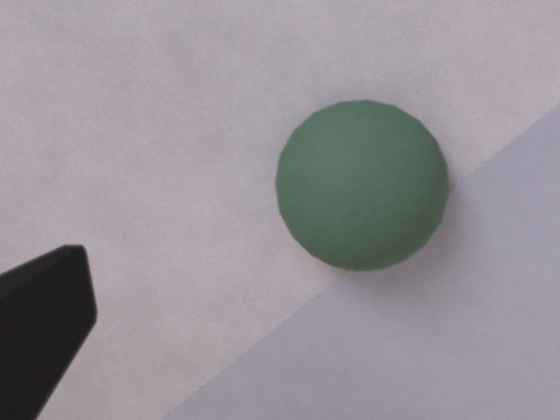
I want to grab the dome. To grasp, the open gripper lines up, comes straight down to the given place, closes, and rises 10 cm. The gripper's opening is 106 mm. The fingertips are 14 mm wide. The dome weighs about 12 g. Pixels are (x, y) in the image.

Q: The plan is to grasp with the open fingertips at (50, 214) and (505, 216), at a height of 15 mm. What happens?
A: It slips out of the fingers as they lift.
